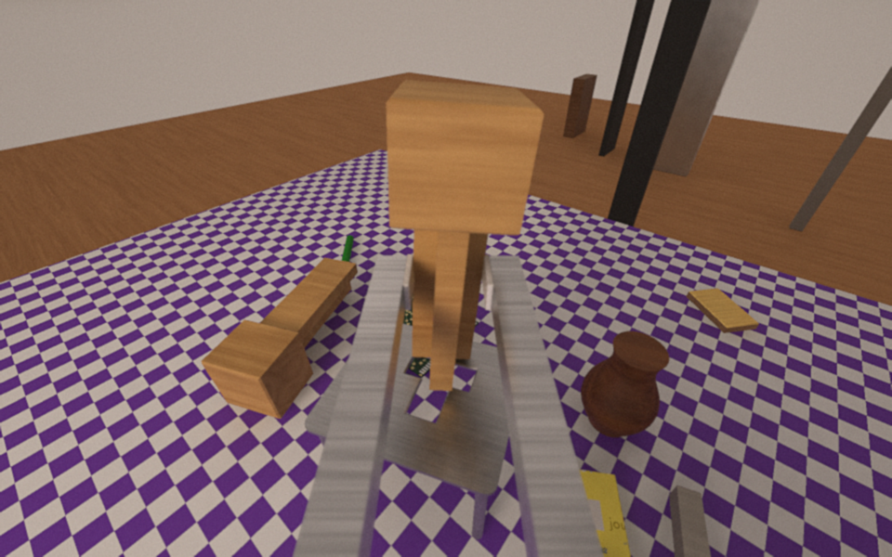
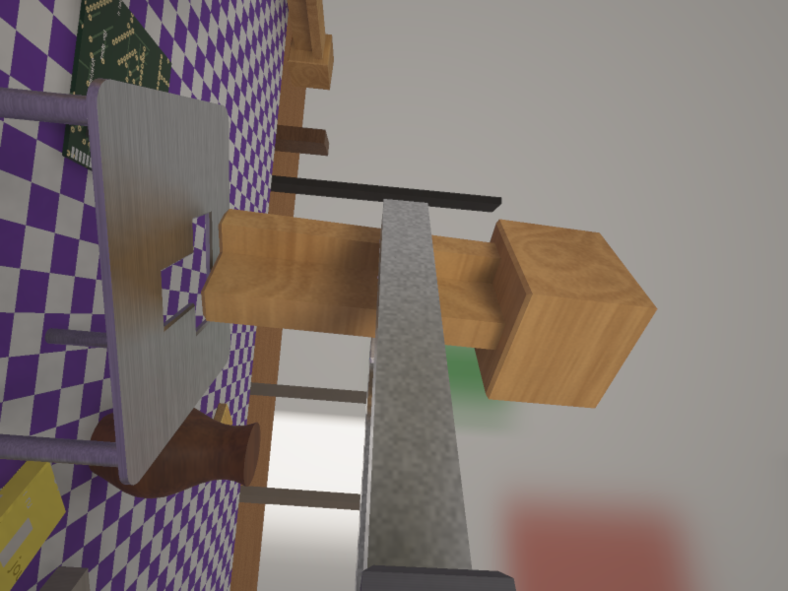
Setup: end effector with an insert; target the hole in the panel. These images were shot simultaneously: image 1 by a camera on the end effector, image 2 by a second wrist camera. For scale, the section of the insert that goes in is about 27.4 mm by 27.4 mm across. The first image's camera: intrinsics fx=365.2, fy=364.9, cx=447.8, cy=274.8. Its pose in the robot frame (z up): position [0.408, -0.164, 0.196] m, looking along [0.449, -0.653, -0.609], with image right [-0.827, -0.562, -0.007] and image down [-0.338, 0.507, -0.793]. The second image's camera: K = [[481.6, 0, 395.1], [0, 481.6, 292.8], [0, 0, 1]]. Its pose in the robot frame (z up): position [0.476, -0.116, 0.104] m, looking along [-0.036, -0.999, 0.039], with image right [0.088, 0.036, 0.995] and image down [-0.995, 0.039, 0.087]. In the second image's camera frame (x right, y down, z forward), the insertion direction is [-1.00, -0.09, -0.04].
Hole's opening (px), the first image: (433, 386)
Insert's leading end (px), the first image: (440, 367)
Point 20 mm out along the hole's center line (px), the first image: (432, 357)
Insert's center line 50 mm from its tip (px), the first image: (448, 278)
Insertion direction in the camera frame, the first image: [0.01, 0.79, 0.61]
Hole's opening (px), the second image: (190, 282)
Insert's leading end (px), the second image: (214, 275)
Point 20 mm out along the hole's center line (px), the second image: (268, 288)
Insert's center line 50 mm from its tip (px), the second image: (393, 295)
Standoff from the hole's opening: 3.1 mm
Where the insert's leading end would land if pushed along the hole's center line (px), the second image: (203, 274)
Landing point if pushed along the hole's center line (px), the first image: (441, 371)
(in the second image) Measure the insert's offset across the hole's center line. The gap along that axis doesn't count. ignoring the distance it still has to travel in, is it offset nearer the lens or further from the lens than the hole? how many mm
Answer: further from the lens, 8.4 mm
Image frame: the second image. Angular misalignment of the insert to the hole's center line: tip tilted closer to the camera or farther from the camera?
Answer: Closer
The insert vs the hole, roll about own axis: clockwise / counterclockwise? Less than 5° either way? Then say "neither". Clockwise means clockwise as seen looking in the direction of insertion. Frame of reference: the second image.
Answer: Counterclockwise
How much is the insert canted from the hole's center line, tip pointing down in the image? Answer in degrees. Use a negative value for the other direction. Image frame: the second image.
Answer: -1.4
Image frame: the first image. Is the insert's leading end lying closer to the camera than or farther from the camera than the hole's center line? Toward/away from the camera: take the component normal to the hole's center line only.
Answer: Farther
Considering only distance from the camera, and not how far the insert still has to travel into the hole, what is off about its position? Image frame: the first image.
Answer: It is too far from the camera
